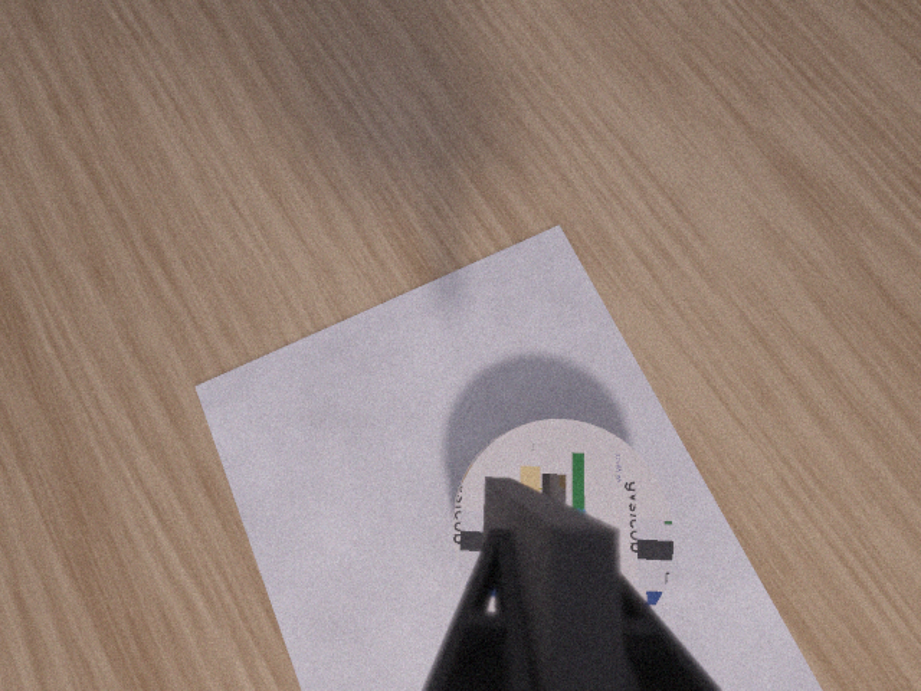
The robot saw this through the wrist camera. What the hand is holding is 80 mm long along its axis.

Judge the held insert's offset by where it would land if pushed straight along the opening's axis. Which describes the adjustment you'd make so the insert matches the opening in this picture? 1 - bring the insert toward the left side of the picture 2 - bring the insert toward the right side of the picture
2

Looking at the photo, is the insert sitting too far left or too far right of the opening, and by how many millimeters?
Too far left, 27.5 mm

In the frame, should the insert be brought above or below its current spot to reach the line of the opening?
Below

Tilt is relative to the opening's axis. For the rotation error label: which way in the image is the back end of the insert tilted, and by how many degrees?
Right, 1.6°

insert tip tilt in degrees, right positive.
-1.6
